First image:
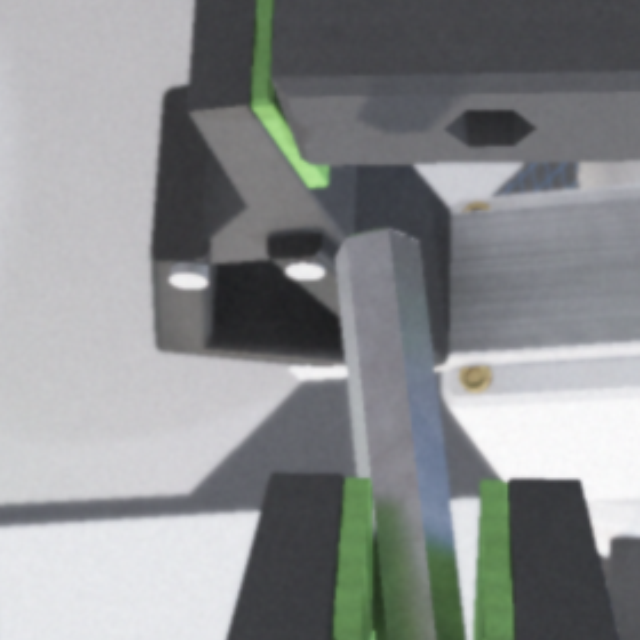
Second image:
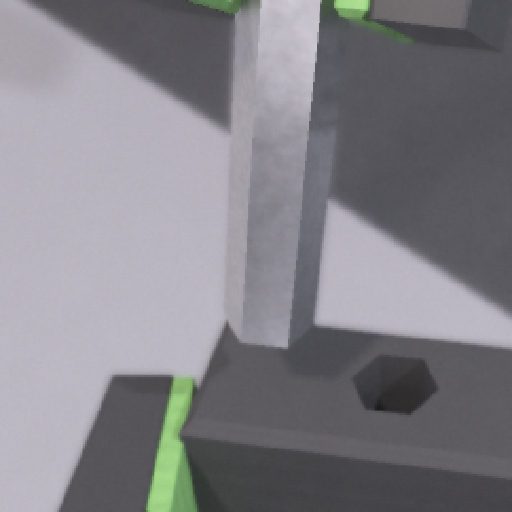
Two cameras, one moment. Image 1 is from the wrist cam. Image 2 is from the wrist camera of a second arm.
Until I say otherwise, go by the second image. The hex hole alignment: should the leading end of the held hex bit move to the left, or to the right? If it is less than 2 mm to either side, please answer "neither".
Right
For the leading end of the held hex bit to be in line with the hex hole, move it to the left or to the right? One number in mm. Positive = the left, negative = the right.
-11.7
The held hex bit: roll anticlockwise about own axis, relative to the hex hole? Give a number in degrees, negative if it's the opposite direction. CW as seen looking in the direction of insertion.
+9
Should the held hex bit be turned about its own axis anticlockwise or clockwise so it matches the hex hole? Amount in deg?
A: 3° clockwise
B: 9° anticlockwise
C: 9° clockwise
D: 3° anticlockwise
C
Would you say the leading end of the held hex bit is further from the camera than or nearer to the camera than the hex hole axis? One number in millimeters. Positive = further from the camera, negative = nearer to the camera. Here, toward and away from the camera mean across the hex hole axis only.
-0.7
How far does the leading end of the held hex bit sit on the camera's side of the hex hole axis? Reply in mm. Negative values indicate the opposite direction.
+0.7
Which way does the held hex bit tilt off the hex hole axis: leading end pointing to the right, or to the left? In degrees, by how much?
Left, 8°
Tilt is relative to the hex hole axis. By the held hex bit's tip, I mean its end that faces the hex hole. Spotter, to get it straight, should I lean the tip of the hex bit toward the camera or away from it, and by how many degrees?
Away from the camera, 2°
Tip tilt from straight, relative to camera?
2° toward the camera.
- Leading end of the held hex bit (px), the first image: (376, 244)
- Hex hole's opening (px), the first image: (490, 128)
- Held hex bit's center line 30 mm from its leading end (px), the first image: (409, 541)
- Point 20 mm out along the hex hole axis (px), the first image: (488, 327)
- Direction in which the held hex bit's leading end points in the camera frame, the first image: [-0.11, -0.95, 0.29]
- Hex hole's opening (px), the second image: (394, 383)
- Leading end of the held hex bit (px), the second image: (268, 322)
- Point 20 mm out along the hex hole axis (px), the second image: (392, 228)
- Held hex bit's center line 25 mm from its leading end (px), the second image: (287, 84)
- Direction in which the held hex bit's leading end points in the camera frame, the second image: [-0.14, 0.73, 0.67]
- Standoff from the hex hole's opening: 10.3 mm
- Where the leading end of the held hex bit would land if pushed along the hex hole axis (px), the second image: (277, 397)
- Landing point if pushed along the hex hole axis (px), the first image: (378, 147)
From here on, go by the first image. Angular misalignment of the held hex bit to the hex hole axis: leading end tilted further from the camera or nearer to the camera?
Further
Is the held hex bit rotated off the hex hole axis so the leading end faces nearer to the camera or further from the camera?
Further
